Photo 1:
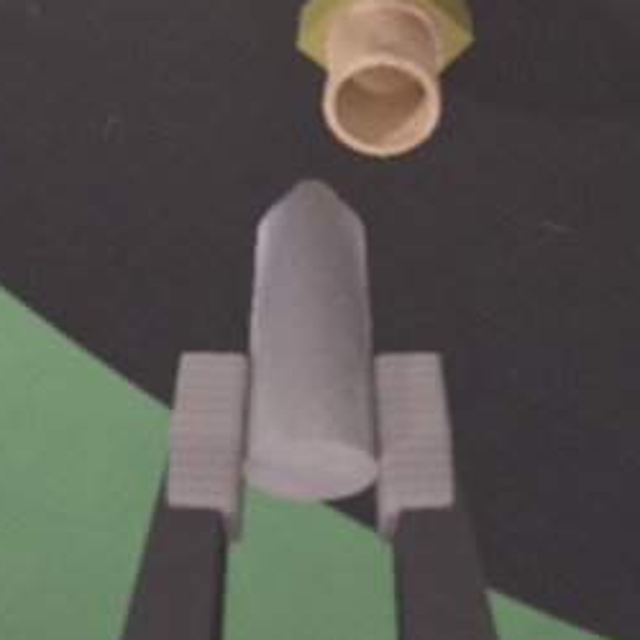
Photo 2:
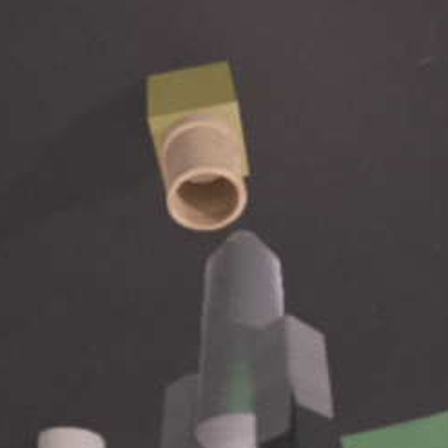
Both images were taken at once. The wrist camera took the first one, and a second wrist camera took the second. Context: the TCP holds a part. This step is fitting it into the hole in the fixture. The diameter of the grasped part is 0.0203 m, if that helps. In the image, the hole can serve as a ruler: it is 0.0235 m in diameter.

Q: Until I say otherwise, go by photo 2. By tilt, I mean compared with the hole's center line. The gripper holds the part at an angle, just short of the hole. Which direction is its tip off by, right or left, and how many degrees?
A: Right, 7.4 degrees
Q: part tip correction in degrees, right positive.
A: -7.4
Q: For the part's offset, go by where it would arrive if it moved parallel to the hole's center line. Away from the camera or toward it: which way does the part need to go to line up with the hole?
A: away
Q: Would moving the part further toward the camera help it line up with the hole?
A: No
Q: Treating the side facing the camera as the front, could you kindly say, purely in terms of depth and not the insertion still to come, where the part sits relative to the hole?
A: In front of it
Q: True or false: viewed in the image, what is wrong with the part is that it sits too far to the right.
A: True
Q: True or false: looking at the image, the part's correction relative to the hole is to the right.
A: False
